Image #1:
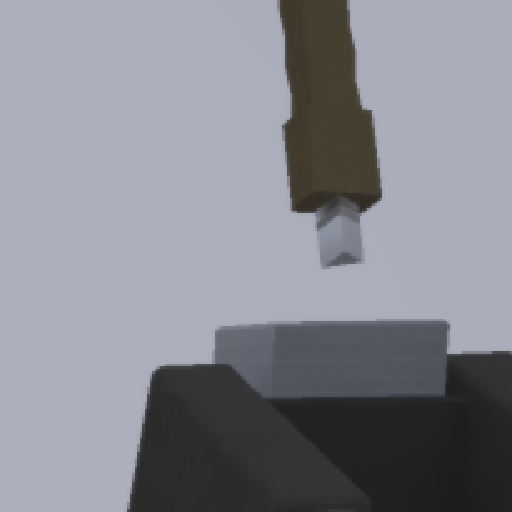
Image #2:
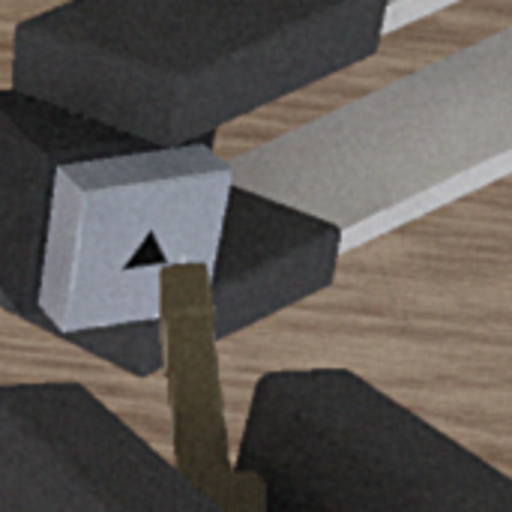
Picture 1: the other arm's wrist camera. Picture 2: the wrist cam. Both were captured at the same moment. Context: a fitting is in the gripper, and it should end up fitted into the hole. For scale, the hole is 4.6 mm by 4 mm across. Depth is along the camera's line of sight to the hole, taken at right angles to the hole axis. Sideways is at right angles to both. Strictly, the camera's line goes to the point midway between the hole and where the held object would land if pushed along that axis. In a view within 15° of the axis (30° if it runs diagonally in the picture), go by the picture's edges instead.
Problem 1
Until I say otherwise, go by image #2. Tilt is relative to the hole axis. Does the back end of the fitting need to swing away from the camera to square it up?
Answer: Yes
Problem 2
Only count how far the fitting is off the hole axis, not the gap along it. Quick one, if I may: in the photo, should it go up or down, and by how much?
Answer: Down, 1 mm
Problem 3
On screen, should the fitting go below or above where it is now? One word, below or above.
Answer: below
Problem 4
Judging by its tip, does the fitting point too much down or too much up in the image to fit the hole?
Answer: up
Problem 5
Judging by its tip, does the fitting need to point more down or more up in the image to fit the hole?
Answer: down
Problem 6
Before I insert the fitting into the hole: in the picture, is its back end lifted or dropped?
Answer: Dropped
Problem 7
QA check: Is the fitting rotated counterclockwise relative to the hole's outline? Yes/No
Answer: Yes
